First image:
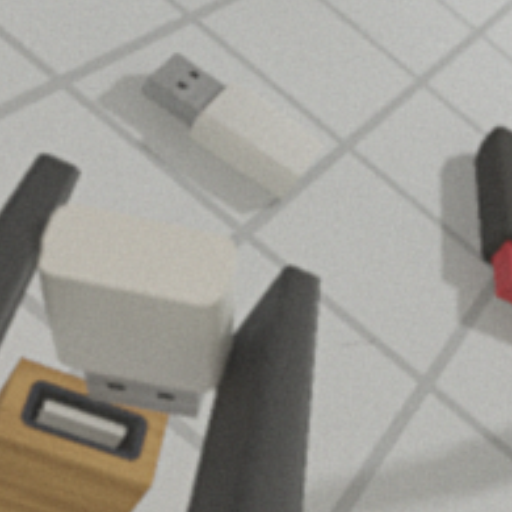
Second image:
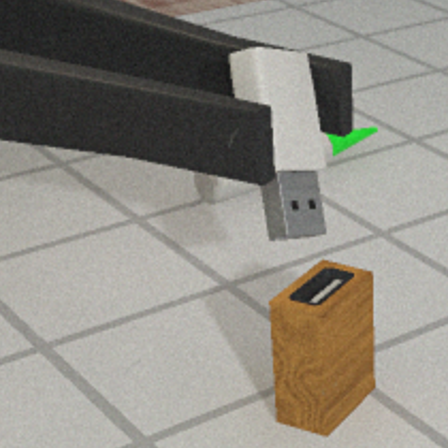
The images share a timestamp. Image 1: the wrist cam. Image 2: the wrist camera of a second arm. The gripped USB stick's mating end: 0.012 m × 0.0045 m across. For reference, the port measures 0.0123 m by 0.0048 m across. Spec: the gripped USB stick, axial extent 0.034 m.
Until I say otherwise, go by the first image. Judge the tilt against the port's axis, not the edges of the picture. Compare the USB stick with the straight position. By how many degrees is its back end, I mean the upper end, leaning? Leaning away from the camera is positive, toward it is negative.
-26.9°
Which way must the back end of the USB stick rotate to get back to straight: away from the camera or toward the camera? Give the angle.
Away from the camera, 26.9°
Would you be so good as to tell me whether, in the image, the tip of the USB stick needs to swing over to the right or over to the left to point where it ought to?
It needs to swing 13.8° over to the left.
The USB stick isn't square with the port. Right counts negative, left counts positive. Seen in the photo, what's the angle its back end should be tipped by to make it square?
-13.8°
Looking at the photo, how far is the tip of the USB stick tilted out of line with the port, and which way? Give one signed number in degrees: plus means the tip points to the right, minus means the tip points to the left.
13.8°
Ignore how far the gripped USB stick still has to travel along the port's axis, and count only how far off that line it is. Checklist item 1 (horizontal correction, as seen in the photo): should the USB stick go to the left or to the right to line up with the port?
Left
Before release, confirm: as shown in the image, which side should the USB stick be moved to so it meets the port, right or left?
Left
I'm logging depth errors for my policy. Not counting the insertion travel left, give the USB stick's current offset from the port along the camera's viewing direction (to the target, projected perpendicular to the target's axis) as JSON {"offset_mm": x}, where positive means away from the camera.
{"offset_mm": -2}
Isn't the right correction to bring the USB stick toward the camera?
No
